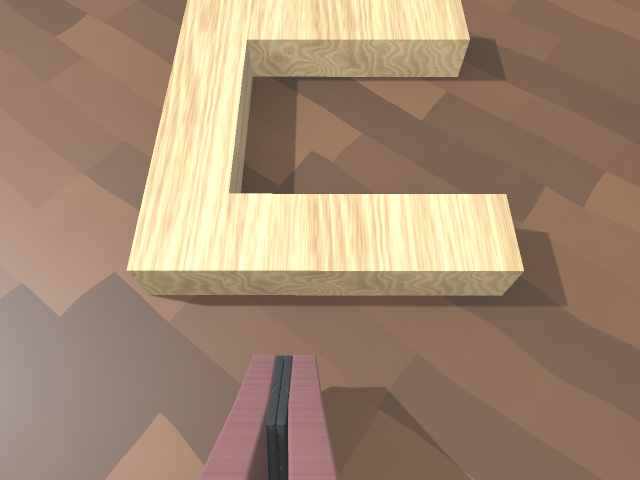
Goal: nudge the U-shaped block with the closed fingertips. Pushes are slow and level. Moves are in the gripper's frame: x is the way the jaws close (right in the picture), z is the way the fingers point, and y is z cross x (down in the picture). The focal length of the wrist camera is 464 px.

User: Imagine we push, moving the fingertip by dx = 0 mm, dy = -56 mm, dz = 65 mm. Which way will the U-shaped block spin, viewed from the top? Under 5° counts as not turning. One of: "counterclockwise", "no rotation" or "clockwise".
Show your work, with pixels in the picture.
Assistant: The push goes from (285, 384) to (293, 151).
In the picture, it goes mostly up.
The center of mass is at (295, 126). Projected to the push's height, it's at (295, 120).
The push's line passes through the center of mass.
Pushing up, through the center of mass, slides it with almost no turn.
Answer: no rotation
